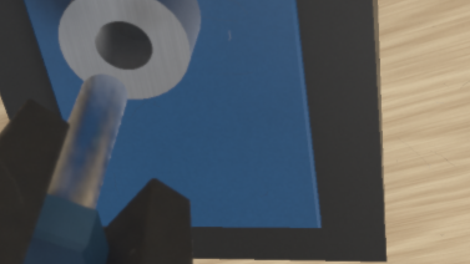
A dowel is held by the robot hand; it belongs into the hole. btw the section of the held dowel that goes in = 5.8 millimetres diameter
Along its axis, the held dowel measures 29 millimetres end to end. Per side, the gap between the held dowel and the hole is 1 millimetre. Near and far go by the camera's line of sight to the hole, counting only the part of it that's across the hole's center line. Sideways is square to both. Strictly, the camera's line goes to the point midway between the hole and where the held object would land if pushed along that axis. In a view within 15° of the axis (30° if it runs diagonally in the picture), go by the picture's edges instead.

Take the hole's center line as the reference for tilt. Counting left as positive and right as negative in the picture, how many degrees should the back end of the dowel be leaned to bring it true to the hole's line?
3°
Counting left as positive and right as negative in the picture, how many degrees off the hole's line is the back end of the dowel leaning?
-3°
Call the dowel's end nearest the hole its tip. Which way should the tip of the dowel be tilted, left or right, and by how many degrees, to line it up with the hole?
Right, 3 degrees
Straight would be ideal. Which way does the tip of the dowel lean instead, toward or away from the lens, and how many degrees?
Away from the lens, 5°
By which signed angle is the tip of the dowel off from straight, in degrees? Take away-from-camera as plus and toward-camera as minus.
+5°
